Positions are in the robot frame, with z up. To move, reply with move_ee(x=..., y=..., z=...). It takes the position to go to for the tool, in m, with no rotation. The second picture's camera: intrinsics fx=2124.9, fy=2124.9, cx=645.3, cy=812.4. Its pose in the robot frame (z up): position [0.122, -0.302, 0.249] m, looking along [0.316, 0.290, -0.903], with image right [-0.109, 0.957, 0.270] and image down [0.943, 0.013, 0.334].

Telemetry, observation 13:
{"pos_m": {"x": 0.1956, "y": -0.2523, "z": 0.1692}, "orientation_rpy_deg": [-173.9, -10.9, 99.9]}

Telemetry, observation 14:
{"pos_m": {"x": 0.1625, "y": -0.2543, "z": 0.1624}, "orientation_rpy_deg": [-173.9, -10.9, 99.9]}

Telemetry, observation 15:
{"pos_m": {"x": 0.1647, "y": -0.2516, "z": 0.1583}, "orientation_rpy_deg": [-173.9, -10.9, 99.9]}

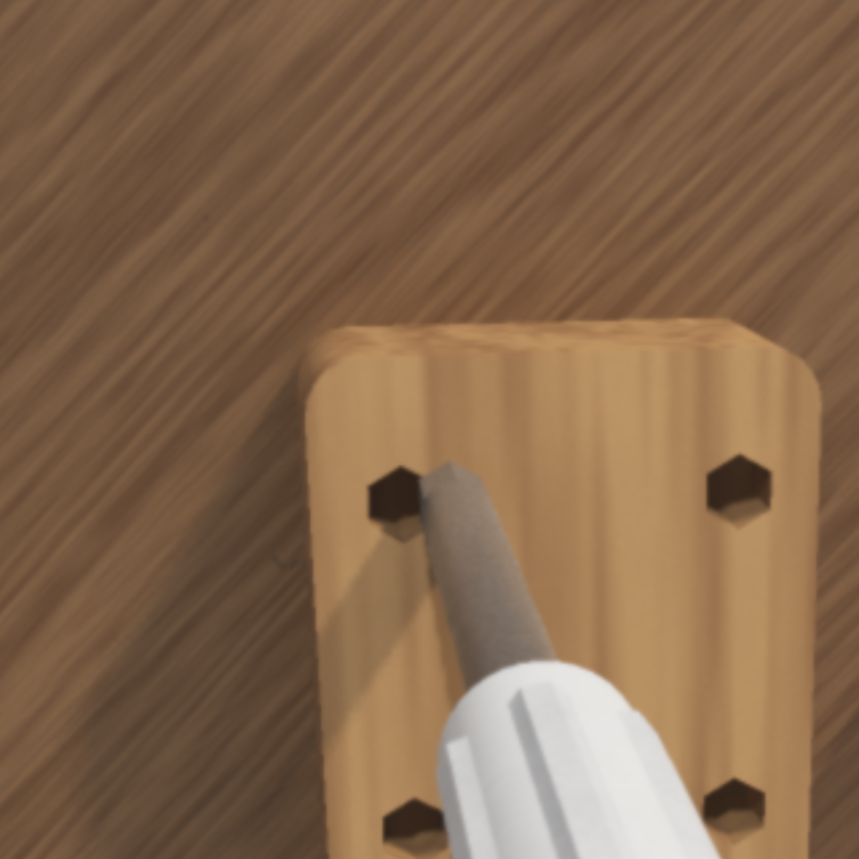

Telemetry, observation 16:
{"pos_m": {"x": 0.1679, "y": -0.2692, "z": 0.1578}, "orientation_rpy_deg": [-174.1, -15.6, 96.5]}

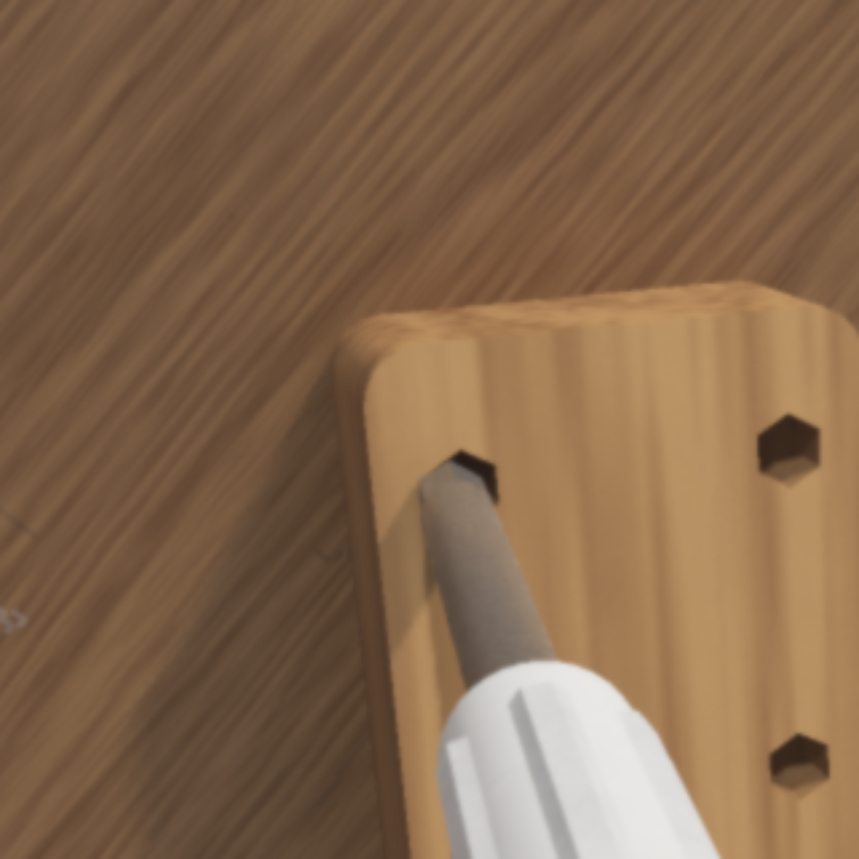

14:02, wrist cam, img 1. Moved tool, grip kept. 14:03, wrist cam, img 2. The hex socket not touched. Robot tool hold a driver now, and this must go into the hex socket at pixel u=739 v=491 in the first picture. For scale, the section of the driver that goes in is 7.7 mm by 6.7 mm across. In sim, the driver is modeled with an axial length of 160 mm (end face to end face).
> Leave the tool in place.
move_ee(x=0.1679, y=-0.2692, z=0.1578)
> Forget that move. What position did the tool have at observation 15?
{"x": 0.1647, "y": -0.2516, "z": 0.1583}
